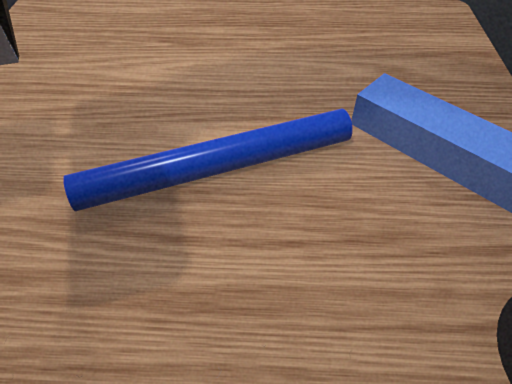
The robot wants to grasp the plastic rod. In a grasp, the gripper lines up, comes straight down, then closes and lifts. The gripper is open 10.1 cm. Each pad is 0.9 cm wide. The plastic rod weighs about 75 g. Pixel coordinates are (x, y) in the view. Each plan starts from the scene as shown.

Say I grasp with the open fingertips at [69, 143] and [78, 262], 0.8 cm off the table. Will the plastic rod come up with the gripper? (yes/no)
yes

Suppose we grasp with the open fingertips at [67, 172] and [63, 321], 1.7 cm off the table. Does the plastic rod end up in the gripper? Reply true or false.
false

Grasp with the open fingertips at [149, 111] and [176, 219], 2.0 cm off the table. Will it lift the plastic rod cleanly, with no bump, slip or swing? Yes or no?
No
